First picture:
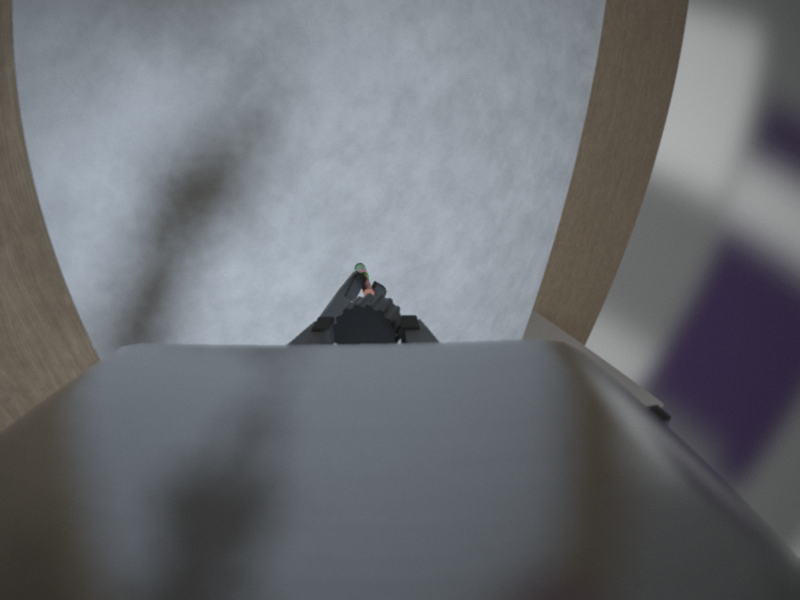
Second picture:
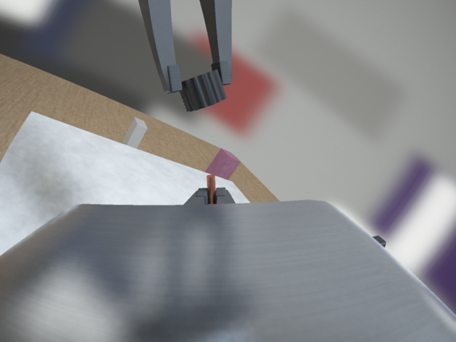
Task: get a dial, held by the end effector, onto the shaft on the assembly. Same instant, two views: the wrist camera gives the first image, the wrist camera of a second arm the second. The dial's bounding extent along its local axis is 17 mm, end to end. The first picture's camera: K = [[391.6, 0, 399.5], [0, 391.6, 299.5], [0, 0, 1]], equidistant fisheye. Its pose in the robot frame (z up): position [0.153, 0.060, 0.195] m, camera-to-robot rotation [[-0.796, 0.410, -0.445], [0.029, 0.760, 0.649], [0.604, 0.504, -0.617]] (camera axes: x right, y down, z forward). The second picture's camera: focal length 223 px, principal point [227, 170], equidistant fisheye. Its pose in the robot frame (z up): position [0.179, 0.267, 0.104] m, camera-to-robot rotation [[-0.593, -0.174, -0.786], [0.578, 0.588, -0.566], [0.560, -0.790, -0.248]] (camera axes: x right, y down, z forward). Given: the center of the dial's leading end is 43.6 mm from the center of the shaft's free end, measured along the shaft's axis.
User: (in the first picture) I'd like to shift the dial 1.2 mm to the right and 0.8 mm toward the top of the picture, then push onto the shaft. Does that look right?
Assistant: No. Tilt the dial's tail end 19 deg to the right, pivoting on its leading end. Then make that move, and push it straight on.
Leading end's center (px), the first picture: [374, 322]
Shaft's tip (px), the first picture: [368, 293]
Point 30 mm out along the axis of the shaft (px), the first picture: [374, 310]
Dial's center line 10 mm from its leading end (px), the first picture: [368, 330]
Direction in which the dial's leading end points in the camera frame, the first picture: [0.17, -0.25, 0.95]
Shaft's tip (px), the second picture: [210, 175]
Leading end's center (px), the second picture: [206, 104]
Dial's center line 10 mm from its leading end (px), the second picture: [200, 87]
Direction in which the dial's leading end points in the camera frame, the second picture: [0.30, 0.85, 0.43]
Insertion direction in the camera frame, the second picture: [0.03, 0.96, 0.28]
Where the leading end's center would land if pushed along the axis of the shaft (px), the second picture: [209, 176]
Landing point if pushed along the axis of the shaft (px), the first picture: [366, 295]
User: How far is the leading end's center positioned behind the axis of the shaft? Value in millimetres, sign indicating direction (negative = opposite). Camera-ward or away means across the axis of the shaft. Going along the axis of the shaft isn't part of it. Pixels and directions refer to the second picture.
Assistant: -1.3
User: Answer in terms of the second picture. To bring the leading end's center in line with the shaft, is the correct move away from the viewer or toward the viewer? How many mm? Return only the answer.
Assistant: Away, 1.3 mm
